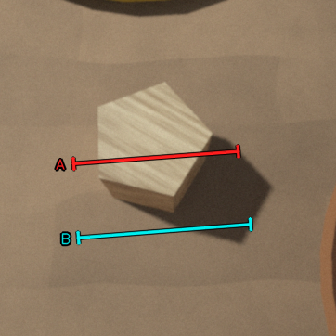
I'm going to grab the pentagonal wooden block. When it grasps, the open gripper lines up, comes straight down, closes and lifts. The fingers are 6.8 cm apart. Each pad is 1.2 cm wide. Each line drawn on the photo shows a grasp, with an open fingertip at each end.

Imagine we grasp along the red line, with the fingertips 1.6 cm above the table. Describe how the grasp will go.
It's held firmly, and lifts cleanly.
